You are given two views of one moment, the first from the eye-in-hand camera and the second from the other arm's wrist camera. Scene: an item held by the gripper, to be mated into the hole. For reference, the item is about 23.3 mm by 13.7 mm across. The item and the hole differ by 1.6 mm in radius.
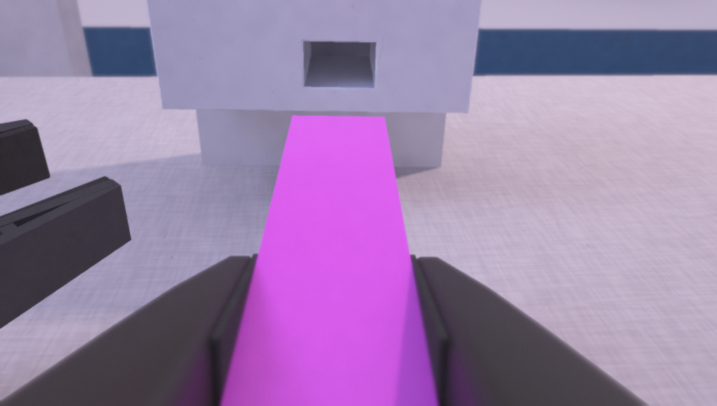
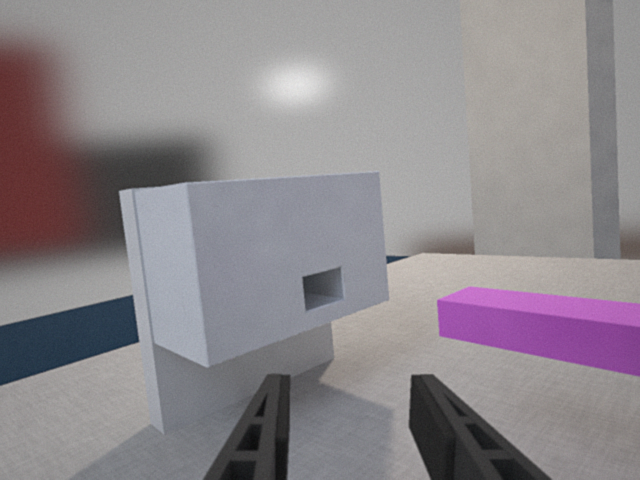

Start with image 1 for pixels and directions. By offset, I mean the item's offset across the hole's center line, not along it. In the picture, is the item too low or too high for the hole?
It's too low in the picture.

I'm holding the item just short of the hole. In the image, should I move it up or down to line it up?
up

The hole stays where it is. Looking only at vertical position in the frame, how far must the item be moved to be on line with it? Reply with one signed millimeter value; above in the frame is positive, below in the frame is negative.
+1.4 mm
